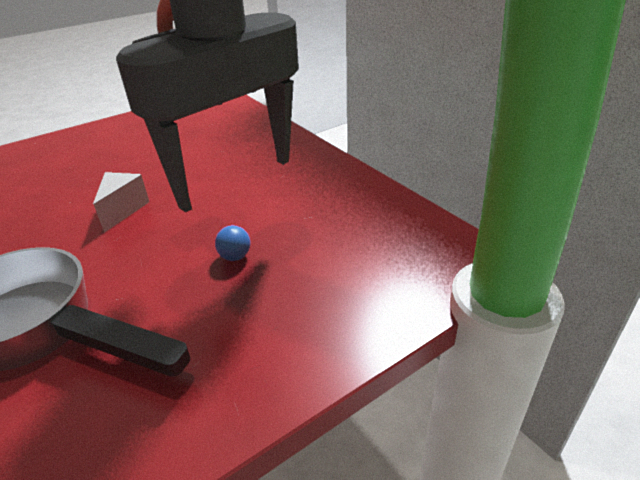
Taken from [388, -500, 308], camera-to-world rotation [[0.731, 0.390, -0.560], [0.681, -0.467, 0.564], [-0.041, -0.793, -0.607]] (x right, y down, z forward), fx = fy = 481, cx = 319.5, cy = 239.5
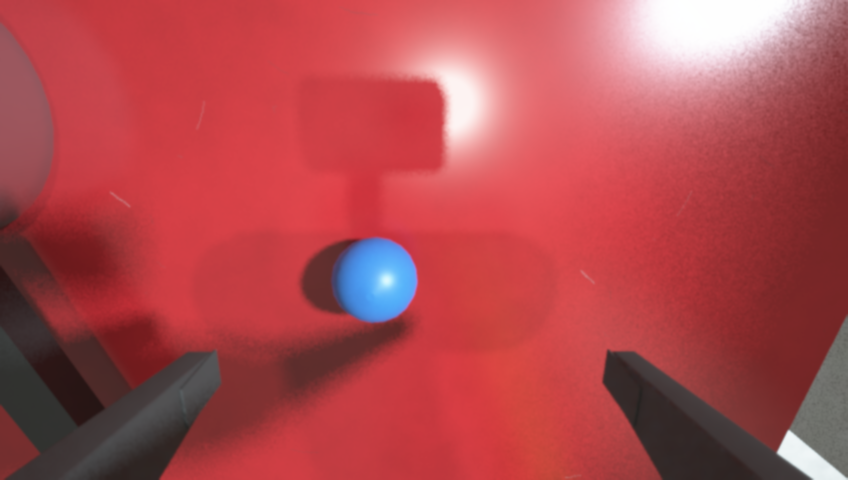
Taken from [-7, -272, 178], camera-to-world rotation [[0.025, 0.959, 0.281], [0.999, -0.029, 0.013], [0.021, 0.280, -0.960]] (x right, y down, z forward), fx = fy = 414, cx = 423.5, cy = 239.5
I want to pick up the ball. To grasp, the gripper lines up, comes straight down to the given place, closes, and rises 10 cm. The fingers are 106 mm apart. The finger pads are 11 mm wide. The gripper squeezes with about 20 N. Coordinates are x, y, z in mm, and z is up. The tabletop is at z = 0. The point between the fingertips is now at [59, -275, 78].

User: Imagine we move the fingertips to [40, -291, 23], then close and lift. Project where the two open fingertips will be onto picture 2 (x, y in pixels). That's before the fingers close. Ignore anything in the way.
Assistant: [234, 245] and [507, 246]

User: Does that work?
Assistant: No.

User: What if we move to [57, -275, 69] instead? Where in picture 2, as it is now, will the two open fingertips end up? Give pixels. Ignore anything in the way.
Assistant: [232, 344] and [591, 343]

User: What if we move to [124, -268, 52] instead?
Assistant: [298, 475] and [575, 473]
